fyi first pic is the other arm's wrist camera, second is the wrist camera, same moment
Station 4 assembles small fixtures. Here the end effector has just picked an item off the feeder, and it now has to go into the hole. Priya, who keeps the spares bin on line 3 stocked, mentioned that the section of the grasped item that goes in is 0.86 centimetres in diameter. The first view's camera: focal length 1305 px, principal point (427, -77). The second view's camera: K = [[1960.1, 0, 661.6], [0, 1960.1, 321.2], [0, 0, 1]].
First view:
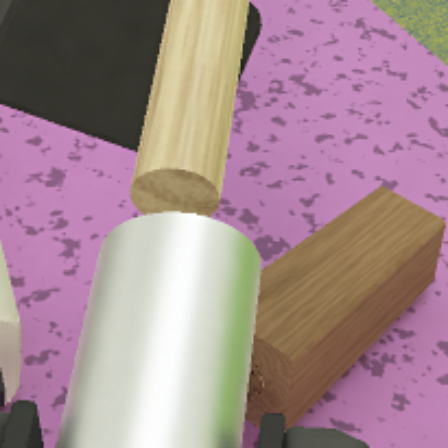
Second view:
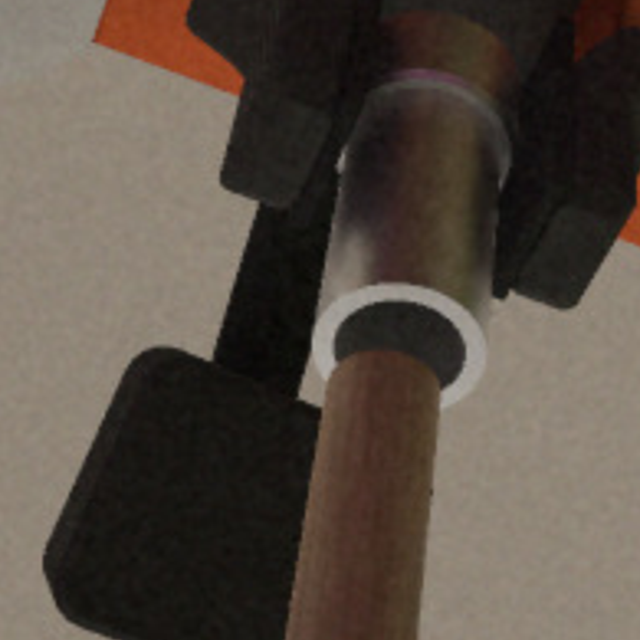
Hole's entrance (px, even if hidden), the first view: (180, 261)
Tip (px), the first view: (175, 196)
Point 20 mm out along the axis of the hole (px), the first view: (209, 92)
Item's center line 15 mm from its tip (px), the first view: (195, 81)
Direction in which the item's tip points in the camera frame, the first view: [0.00, 0.65, -0.76]
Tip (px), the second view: (383, 392)
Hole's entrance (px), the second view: (399, 351)
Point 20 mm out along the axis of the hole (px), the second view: (377, 530)
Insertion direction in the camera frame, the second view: [-0.02, -0.64, 0.76]
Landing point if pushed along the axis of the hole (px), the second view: (395, 305)
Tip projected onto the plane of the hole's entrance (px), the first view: (158, 288)

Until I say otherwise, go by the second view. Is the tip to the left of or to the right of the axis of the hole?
Left

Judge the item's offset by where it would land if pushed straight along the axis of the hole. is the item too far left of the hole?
yes

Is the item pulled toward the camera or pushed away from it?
pulled
